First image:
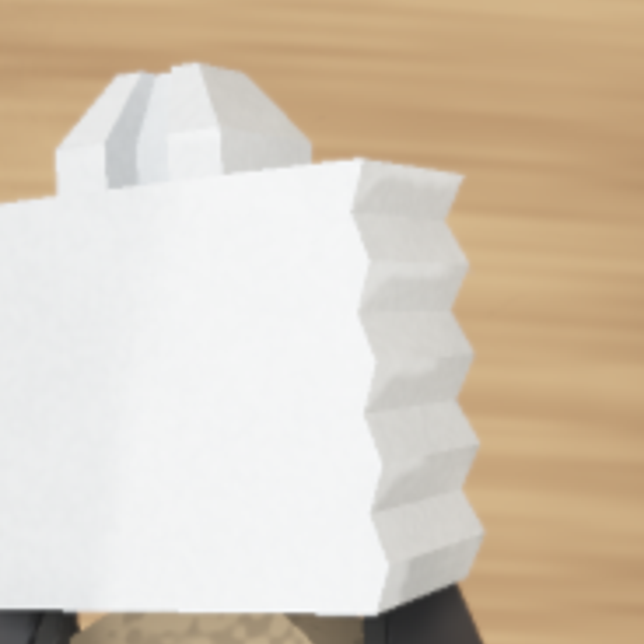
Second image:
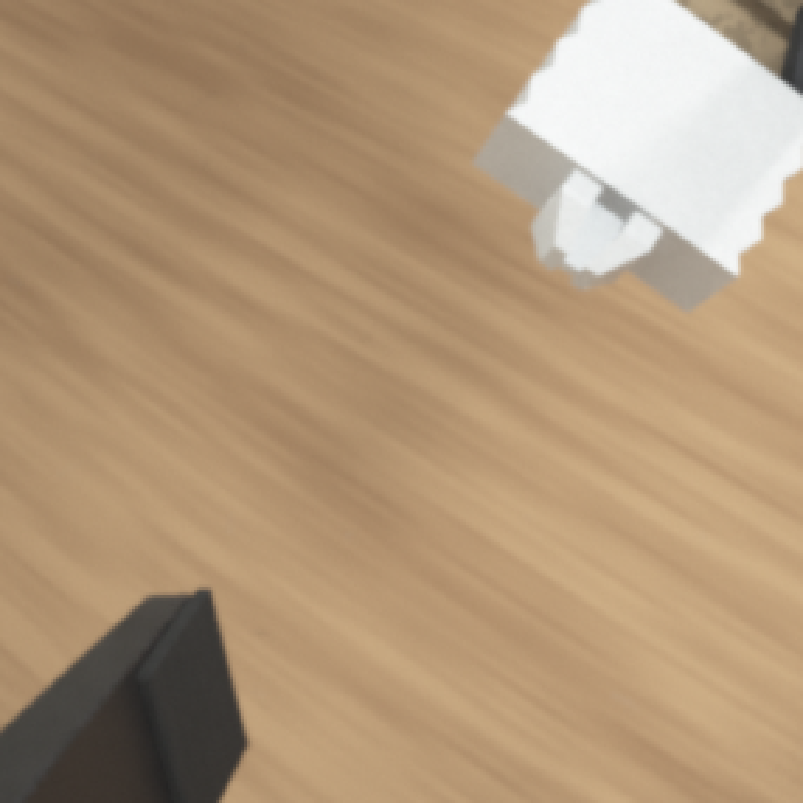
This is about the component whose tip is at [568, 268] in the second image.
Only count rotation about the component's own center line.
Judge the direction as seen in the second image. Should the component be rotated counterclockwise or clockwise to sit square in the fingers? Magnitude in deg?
25° counterclockwise
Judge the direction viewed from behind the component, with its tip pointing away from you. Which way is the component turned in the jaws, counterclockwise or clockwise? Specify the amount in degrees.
25° counterclockwise
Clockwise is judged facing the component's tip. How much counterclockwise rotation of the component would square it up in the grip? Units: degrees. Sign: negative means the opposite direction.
25
